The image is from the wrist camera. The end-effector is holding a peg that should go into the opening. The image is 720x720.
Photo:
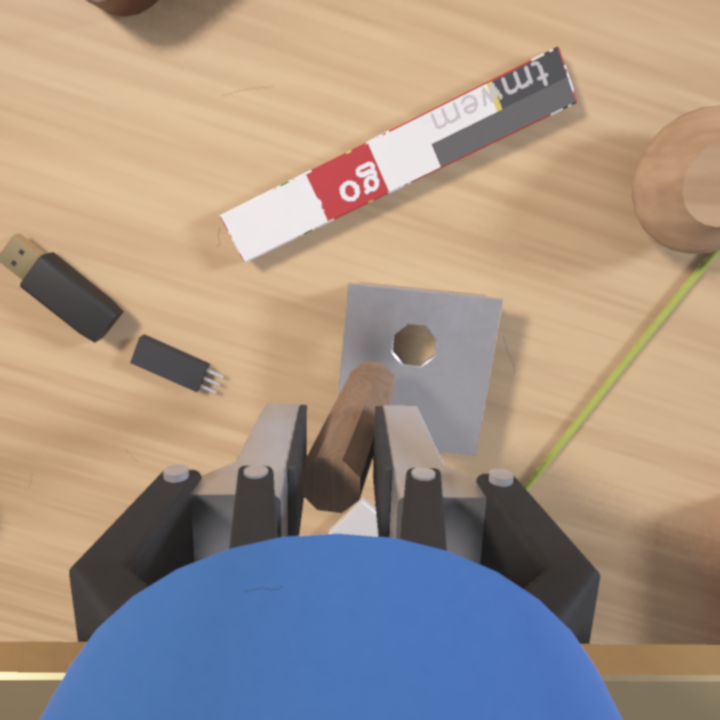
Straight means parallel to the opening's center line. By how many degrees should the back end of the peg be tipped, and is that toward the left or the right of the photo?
8°, toward the right.
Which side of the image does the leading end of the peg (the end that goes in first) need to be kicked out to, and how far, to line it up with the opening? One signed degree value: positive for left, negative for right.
8°
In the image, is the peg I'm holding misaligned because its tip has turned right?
Yes
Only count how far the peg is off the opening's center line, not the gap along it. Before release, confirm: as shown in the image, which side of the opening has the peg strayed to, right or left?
Left
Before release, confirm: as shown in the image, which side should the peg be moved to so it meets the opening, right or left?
Right
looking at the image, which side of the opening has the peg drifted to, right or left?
left
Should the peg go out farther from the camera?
No
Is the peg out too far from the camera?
Yes
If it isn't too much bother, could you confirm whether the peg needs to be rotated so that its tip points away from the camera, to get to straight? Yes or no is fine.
Yes
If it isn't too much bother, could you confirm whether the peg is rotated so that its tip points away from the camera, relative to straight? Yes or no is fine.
No
